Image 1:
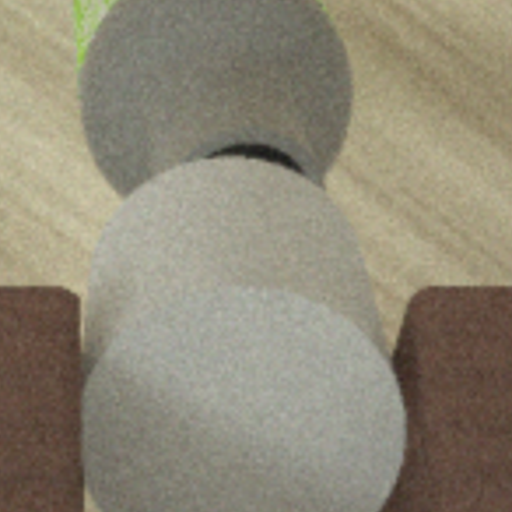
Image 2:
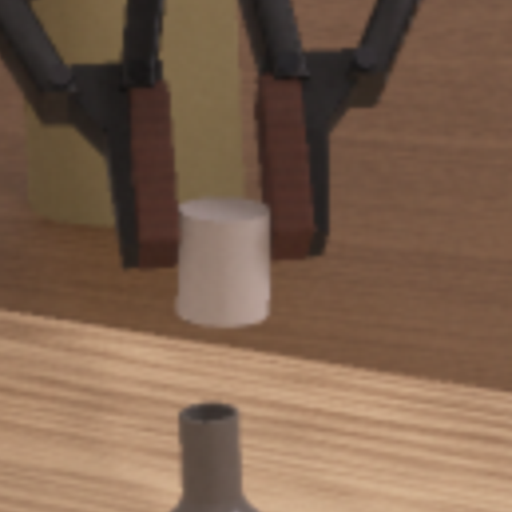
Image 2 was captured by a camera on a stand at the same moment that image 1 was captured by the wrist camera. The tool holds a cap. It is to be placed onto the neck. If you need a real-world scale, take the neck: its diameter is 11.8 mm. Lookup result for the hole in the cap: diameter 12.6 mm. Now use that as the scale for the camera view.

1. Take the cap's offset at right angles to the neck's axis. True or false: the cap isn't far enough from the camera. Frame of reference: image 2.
True
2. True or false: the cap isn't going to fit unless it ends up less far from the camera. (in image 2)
False
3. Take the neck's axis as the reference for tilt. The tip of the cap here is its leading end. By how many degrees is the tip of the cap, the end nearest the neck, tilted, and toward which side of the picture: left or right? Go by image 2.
3° to the left
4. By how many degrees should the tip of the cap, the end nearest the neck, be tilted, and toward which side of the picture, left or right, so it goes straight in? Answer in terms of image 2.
3° to the right
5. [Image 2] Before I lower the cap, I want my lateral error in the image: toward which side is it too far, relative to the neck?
The right.
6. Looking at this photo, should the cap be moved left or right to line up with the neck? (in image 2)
It should be moved left.
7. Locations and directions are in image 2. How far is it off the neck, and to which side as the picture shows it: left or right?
3.5 mm to the right
